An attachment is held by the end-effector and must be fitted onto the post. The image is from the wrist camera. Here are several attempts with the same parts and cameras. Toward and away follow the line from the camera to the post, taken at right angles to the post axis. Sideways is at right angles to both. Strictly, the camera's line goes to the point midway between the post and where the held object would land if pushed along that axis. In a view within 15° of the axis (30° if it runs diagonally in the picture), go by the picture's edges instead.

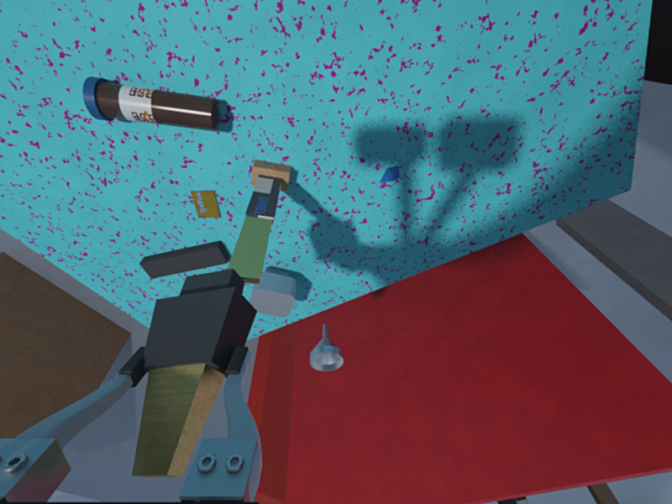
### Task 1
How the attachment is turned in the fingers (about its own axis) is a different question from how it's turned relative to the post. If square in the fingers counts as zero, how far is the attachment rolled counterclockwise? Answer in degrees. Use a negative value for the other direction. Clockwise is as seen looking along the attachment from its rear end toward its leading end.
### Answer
15
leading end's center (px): (216, 279)
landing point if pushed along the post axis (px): (217, 274)
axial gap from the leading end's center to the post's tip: 3.8 mm

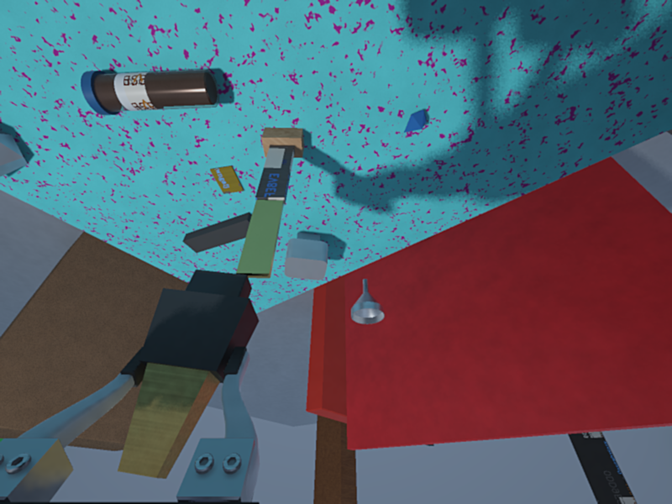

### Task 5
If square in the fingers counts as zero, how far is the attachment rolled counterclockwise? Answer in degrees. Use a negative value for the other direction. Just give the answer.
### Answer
0

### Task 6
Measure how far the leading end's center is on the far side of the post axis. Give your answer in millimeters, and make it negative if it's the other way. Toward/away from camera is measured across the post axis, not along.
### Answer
-2.7
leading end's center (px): (224, 278)
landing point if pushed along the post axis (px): (227, 268)
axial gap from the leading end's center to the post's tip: 7.2 mm

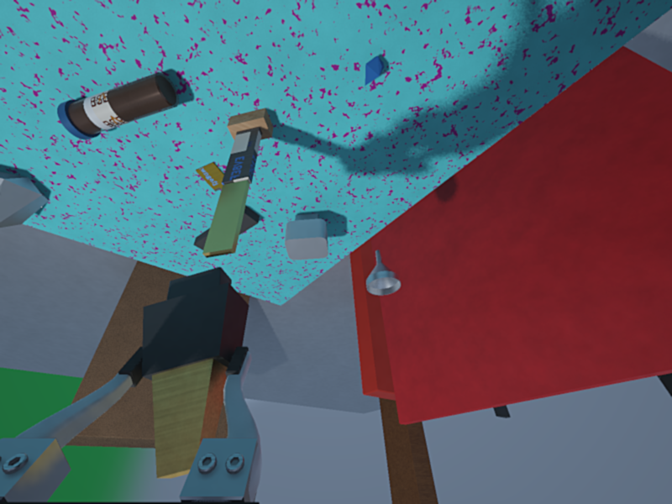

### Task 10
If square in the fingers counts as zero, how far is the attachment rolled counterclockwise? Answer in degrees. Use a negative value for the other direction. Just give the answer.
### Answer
12

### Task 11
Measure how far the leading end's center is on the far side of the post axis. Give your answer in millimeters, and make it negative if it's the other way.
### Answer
-2.5
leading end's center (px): (201, 280)
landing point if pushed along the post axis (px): (210, 250)
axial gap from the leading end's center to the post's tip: 21.4 mm

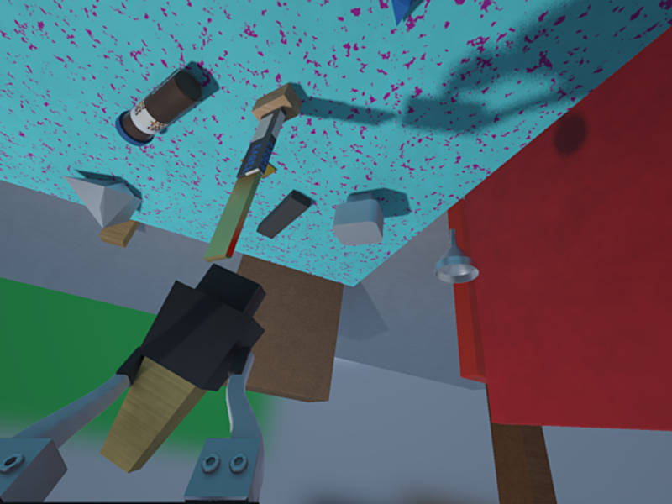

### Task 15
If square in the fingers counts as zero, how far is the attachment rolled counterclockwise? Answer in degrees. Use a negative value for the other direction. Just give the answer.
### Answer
2

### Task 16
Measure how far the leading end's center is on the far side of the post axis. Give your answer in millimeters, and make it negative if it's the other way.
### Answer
-18.1
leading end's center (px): (240, 278)
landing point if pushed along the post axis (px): (248, 255)
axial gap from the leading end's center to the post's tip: 14.3 mm

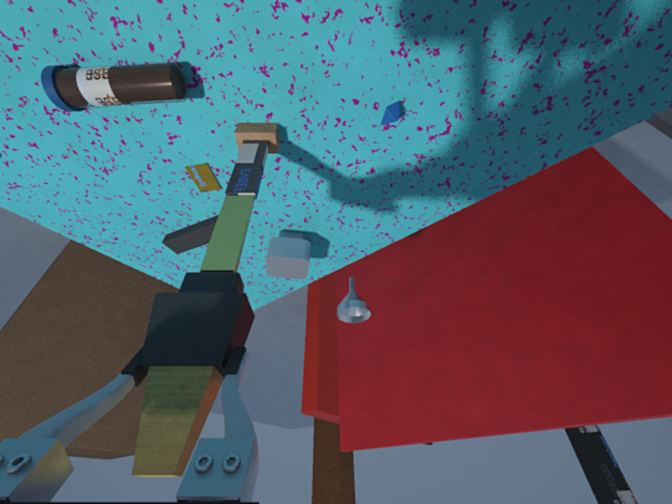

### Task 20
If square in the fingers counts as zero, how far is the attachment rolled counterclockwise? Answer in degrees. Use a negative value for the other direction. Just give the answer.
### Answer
0

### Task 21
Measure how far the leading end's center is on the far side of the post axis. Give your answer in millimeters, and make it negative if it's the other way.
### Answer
0.0
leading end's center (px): (216, 279)
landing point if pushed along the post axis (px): (217, 274)
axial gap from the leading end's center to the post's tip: 3.6 mm

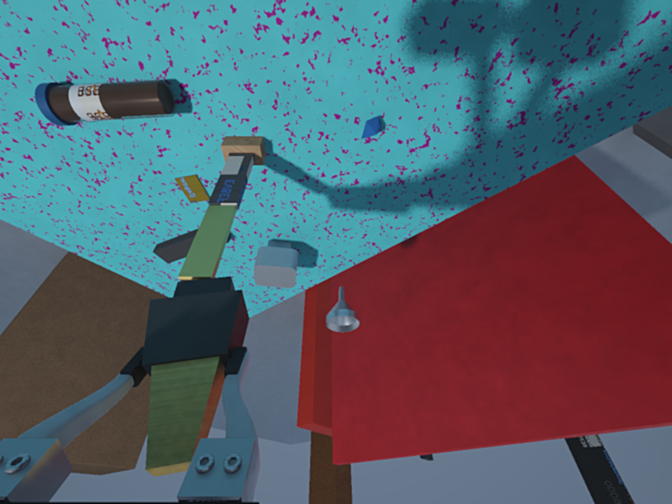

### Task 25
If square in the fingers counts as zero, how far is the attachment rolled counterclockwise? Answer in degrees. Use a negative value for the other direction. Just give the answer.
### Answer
-1

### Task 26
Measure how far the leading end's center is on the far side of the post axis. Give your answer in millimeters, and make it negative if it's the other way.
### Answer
-4.5
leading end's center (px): (207, 287)
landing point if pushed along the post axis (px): (210, 279)
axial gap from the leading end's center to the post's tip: 5.1 mm

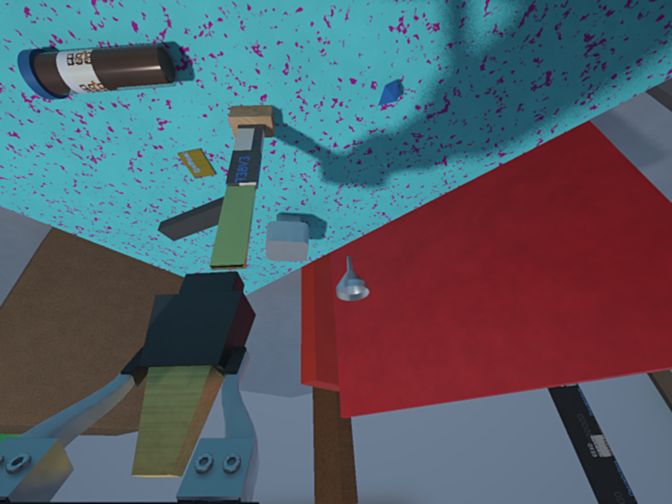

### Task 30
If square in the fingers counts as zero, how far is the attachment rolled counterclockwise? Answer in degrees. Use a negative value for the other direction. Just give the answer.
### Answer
5
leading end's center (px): (216, 279)
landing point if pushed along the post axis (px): (218, 268)
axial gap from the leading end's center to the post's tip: 7.1 mm
